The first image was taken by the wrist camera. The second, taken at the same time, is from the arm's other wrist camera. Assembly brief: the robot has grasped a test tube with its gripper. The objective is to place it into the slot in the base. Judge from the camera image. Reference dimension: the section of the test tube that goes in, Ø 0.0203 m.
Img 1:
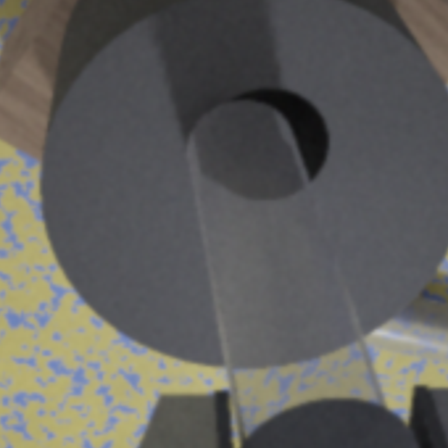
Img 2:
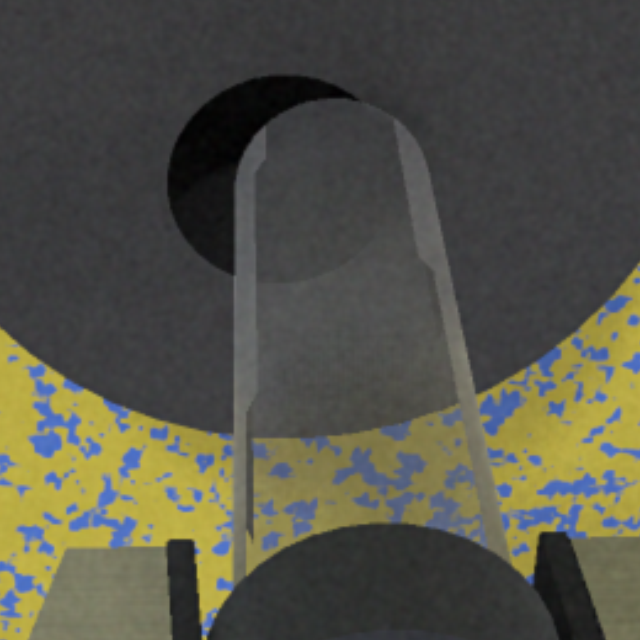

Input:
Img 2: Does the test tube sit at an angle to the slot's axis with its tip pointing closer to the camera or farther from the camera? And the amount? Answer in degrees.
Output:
Farther, 3°

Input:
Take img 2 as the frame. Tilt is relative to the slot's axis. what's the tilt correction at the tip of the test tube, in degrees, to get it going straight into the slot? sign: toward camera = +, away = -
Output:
+3°

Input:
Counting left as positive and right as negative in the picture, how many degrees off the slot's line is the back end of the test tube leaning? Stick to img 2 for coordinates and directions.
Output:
2°

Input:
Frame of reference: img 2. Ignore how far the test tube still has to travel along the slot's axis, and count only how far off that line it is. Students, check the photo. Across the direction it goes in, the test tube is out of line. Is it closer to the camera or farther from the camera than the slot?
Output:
Farther

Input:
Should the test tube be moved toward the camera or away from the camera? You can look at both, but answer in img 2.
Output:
toward the camera

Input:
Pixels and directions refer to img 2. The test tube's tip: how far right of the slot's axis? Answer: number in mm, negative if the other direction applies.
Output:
5.2

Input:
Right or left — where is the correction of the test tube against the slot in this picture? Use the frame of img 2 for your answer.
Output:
Left
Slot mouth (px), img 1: [267, 145]
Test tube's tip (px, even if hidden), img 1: [240, 146]
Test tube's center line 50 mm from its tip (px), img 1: [280, 299]
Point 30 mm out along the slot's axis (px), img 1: [286, 222]
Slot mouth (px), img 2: [280, 182]
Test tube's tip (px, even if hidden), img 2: [331, 187]
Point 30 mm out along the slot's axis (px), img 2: [299, 318]
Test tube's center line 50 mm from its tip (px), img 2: [354, 415]
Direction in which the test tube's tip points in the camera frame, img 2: [0.05, -0.49, 0.87]
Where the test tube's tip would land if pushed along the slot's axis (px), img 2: [331, 184]
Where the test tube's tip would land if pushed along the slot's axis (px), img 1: [239, 144]

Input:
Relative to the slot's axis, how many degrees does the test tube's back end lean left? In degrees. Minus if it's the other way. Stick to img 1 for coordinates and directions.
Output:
-2

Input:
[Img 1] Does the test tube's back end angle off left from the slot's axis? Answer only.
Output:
No
